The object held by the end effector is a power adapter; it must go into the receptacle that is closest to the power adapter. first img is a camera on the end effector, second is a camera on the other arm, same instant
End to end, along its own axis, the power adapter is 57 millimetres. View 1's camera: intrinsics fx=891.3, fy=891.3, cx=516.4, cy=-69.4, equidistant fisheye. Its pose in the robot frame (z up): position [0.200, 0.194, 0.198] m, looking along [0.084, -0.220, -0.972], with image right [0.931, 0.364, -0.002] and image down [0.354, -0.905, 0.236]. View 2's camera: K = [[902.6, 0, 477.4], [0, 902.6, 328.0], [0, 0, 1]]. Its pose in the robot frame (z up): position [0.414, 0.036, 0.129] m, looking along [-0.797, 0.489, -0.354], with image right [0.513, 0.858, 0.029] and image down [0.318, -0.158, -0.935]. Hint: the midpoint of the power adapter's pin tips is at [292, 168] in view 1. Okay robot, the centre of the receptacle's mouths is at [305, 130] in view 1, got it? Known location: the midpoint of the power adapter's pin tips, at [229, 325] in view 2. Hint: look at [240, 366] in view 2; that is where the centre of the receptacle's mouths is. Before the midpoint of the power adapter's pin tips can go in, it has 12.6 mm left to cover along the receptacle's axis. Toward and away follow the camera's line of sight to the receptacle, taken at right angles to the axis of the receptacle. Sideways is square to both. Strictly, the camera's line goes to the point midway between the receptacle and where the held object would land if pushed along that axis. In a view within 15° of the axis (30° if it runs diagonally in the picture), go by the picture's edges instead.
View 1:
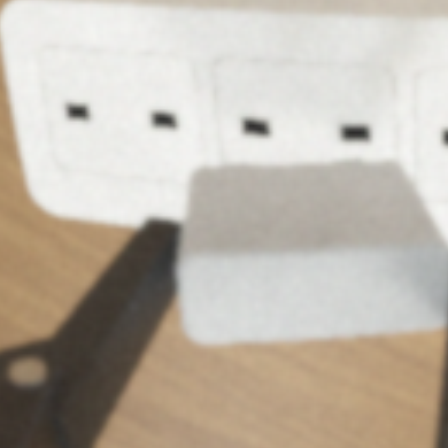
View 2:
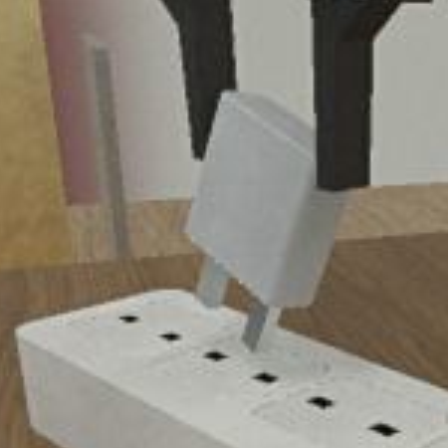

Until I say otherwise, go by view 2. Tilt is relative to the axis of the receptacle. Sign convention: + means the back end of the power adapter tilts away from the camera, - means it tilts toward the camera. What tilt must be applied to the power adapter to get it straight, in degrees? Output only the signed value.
+9.3
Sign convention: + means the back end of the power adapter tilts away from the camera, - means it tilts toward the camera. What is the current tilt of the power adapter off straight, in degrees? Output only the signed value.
-9.3
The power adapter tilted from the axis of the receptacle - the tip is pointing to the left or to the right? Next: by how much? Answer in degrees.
17.8 degrees left
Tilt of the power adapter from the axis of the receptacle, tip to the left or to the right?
Left
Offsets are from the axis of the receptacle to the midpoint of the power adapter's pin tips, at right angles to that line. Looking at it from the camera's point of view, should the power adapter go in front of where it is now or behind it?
behind
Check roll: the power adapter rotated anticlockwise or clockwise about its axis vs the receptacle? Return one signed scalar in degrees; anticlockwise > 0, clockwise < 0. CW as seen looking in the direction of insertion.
-1.5
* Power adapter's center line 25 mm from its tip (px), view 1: [302, 214]
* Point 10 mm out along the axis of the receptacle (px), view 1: [294, 152]
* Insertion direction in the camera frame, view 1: [0.00, -0.24, 0.97]
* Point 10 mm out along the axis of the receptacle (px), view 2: [237, 332]
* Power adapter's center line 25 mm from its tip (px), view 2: [254, 242]
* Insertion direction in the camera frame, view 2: [-0.03, 0.93, 0.35]
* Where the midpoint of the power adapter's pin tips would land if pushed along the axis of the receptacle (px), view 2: [232, 369]
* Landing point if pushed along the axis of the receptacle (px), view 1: [305, 140]
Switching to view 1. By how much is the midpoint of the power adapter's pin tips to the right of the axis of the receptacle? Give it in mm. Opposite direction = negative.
+1.0
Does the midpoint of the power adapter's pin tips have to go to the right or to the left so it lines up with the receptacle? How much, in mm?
1.0 mm left
